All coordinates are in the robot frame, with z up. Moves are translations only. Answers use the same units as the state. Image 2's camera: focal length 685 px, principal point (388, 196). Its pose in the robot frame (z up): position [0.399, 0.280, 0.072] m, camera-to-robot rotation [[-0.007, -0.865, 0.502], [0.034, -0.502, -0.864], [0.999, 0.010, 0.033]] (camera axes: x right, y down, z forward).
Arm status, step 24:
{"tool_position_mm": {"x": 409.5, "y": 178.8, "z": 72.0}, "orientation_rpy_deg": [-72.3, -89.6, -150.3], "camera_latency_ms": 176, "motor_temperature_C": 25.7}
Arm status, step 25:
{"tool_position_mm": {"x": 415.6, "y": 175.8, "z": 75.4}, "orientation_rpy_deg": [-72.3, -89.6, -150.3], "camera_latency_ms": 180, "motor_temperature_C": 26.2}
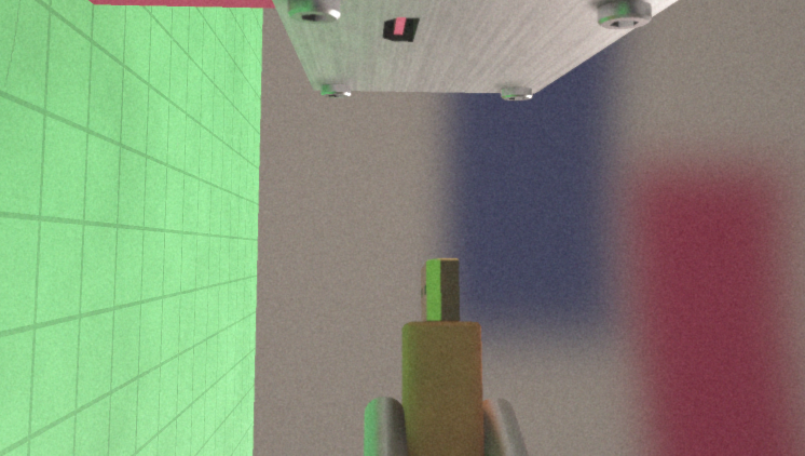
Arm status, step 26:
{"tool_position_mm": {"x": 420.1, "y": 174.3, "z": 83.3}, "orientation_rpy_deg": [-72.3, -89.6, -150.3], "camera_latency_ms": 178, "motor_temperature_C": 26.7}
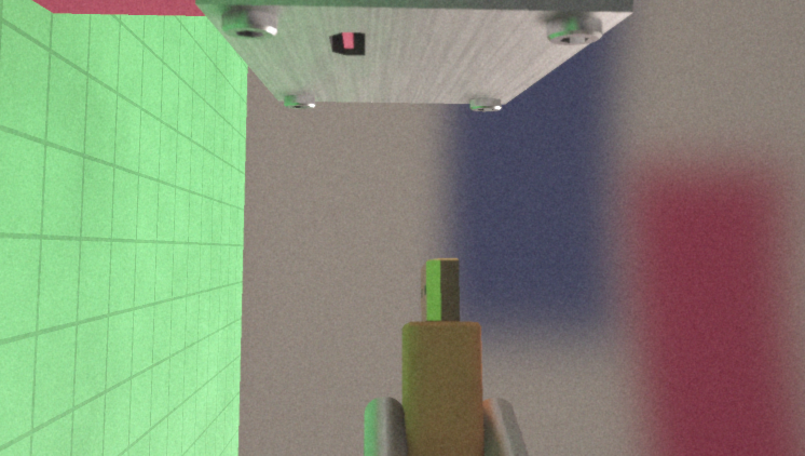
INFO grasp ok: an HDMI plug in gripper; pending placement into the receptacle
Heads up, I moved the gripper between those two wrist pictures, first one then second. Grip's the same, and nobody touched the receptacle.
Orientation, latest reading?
[-72.3, -89.6, -150.3]
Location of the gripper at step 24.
{"x": 409.5, "y": 178.8, "z": 72.0}
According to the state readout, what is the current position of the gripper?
{"x": 420.1, "y": 174.3, "z": 83.3}
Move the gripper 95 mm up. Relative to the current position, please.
{"x": 0.0, "y": 0.0, "z": 95.0}
